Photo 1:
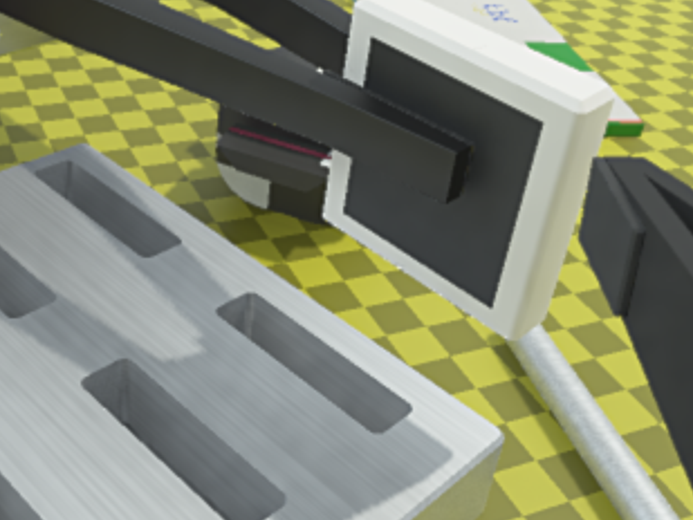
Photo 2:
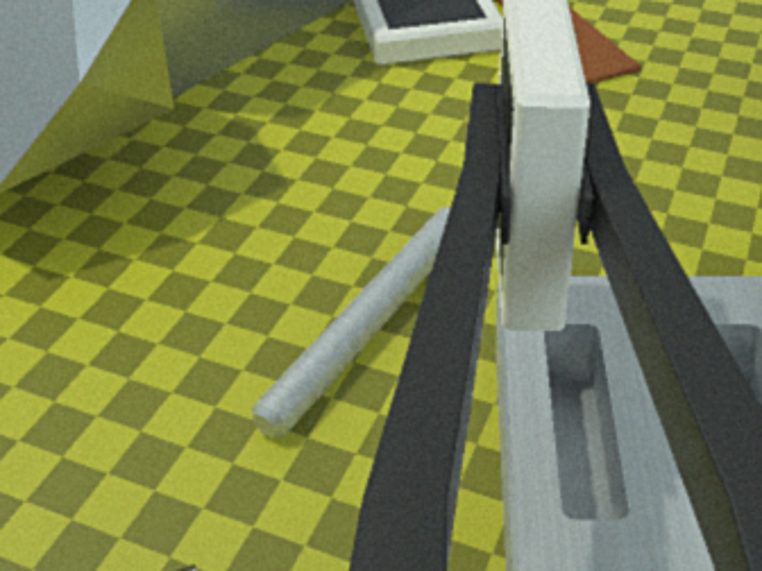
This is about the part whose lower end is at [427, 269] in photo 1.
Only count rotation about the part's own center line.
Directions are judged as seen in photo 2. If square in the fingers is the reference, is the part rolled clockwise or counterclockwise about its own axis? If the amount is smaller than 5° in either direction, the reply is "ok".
ok
